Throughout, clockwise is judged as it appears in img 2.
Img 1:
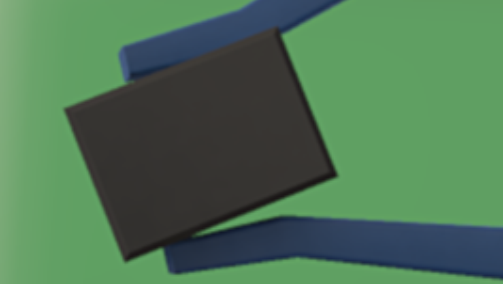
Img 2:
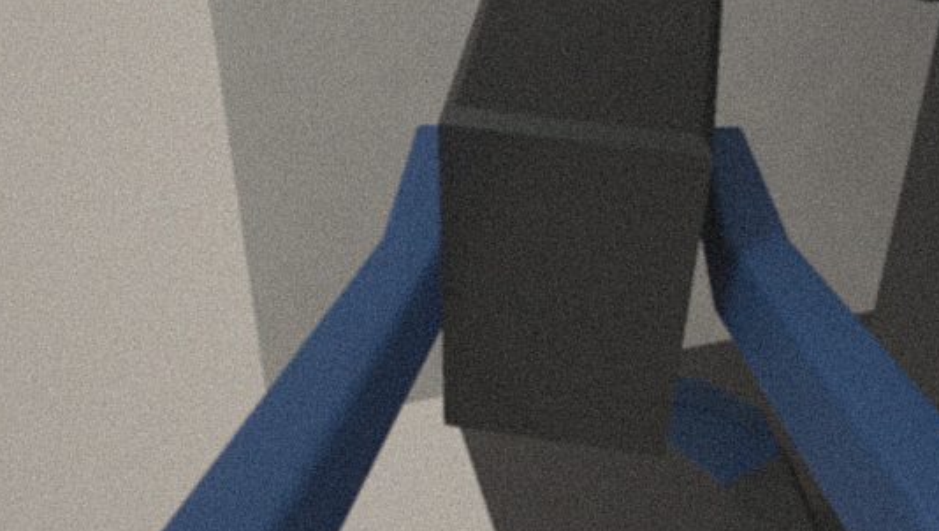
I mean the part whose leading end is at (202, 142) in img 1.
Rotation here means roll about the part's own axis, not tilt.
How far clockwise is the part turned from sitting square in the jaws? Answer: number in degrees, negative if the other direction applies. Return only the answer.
9
